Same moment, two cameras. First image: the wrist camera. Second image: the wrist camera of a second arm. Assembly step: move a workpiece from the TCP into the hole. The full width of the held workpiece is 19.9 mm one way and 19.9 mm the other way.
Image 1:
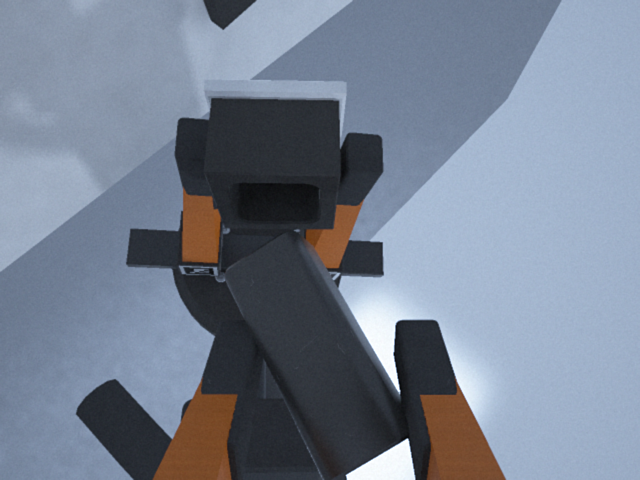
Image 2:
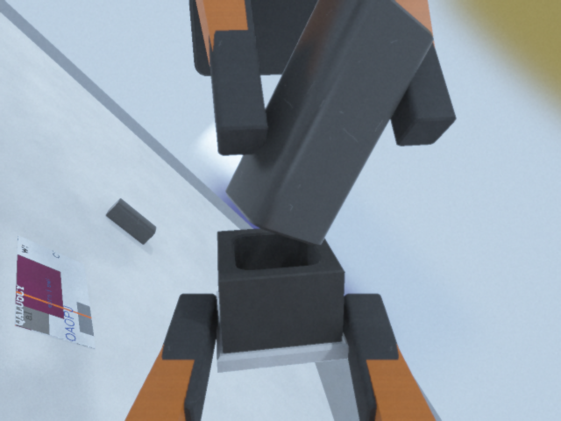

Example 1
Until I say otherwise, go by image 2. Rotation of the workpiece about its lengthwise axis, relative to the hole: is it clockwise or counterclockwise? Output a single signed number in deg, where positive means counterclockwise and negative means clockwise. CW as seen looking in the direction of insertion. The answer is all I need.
19
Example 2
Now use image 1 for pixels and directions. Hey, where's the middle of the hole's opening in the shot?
(276, 205)
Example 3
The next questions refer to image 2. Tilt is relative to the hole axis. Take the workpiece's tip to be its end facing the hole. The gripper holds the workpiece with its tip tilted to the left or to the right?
The tip is tilted to the left.
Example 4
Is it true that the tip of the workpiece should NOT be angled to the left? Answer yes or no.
yes
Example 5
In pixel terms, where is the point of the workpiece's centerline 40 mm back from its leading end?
(356, 54)
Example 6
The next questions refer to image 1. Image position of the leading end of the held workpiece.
(270, 259)
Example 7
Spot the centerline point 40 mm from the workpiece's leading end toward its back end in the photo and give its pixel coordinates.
(353, 413)
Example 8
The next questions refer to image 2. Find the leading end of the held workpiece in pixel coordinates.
(271, 219)
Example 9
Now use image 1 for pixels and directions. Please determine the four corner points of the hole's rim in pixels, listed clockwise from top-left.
(226, 183), (320, 185), (318, 223), (238, 222)
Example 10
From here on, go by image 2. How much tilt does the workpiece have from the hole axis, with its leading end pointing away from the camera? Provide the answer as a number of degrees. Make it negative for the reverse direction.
-7
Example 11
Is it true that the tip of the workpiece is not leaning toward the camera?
No
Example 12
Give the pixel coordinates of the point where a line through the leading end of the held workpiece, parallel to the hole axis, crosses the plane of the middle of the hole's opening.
(272, 262)
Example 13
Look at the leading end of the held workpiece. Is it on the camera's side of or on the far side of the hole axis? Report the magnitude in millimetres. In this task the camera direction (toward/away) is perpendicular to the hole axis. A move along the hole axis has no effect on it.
camera's side, 7.6 mm
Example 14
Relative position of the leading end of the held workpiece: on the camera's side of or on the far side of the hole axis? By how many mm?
camera's side, 7.6 mm
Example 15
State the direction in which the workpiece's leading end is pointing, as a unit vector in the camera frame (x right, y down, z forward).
[-0.45, 0.87, 0.20]
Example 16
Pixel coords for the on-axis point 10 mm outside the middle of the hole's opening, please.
(273, 211)
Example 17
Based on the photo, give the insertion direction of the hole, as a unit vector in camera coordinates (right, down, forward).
[0.01, 0.94, 0.34]
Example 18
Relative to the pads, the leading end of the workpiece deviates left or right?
left
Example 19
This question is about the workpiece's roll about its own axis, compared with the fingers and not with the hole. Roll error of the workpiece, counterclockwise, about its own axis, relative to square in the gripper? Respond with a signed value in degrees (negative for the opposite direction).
17
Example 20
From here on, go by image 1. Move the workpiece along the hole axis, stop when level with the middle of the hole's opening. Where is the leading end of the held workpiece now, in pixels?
(271, 218)
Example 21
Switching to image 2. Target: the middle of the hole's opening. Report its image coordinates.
(274, 248)
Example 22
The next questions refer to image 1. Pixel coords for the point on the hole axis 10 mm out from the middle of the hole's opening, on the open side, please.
(274, 244)
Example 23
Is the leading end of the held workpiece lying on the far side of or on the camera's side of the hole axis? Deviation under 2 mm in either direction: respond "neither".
far side
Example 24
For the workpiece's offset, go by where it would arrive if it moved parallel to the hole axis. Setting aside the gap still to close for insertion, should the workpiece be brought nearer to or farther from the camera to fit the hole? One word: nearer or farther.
nearer
